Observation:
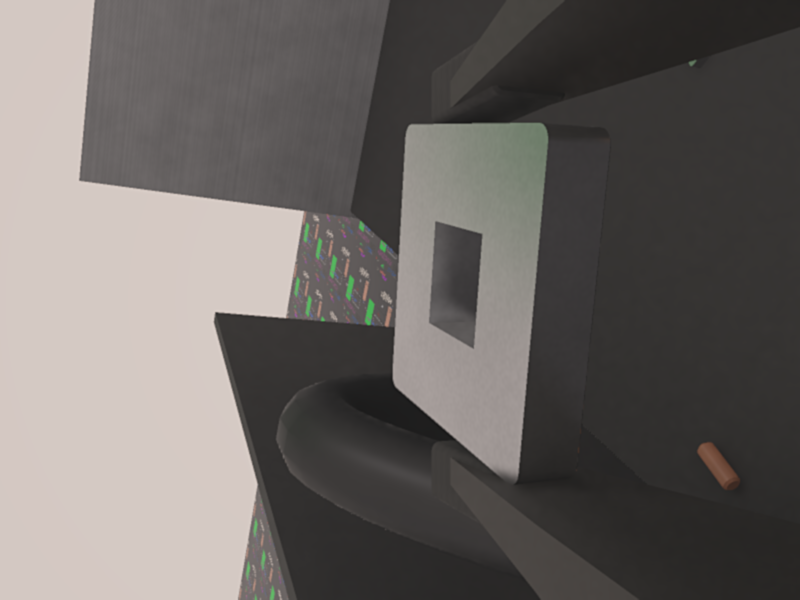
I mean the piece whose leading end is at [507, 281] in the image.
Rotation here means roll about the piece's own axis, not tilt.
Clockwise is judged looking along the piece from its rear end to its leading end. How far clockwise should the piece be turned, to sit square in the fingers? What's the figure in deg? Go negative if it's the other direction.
-12
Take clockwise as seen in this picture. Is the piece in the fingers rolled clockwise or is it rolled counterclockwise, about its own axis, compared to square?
clockwise
